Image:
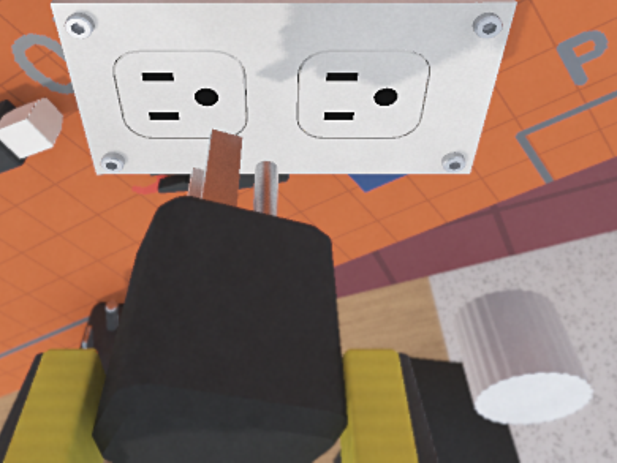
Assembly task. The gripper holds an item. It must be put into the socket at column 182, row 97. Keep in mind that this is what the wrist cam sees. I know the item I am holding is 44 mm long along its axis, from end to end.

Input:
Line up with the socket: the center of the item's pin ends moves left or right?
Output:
Left
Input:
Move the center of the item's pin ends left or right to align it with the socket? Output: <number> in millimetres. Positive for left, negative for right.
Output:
15.0
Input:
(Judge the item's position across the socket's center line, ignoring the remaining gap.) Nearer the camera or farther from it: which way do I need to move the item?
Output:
Farther from it.
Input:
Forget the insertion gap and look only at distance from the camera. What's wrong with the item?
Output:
Too close to the camera.
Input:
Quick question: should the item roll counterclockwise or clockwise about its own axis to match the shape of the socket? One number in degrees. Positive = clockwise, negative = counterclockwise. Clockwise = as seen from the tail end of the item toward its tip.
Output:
-22
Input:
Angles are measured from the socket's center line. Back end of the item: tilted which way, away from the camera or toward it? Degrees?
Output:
Away from the camera, 2°
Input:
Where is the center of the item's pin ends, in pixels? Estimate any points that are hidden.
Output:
(240,159)
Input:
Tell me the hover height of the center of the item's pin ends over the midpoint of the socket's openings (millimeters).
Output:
19.0 mm
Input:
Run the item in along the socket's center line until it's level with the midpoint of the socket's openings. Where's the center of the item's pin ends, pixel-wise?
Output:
(245,93)
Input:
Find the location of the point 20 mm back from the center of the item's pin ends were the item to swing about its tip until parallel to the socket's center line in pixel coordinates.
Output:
(231,256)
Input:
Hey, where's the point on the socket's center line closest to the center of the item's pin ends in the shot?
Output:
(165,162)
